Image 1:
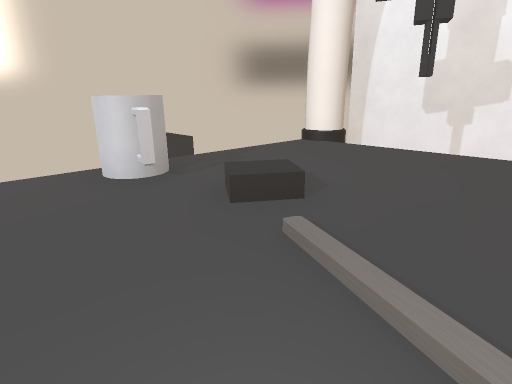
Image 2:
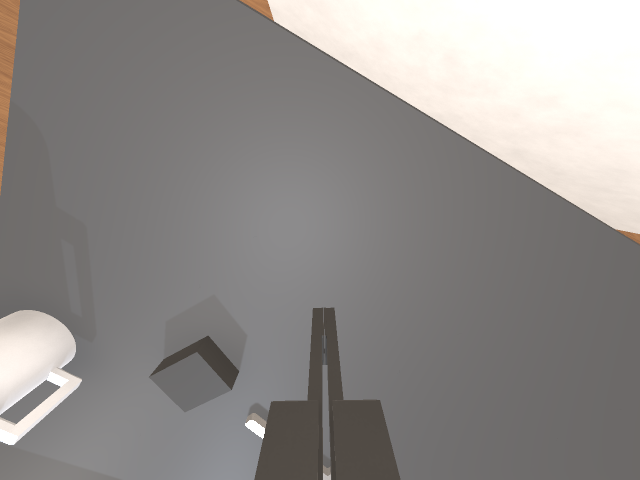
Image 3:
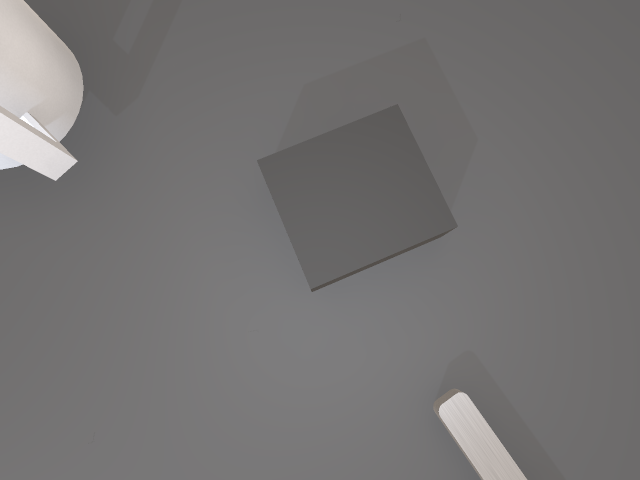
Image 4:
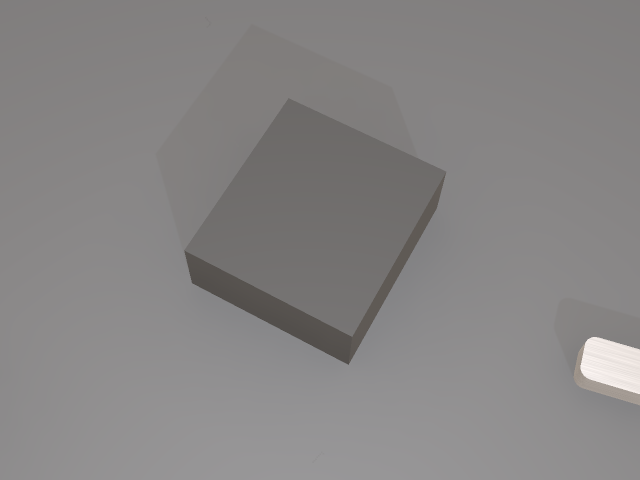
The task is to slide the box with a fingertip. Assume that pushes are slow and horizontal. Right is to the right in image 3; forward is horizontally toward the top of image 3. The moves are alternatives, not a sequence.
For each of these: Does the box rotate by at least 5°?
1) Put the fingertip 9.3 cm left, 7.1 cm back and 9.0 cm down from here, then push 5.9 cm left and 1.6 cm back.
Yes.
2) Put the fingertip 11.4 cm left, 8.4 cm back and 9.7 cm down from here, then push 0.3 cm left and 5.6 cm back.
Yes.
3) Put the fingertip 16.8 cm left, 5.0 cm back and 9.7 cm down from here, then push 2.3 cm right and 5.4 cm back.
Yes.
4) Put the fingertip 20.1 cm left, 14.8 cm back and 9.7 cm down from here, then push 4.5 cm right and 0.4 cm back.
Yes.
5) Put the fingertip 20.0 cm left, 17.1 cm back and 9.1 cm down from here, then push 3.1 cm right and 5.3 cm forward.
Yes.
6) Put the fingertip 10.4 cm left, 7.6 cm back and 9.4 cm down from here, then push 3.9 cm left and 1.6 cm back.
Yes.
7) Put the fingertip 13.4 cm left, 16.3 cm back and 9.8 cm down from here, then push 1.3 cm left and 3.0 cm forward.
No.
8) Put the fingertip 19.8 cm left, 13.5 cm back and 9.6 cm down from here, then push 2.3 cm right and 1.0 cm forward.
No.
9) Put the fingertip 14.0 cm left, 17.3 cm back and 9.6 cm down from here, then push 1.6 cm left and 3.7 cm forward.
Yes.
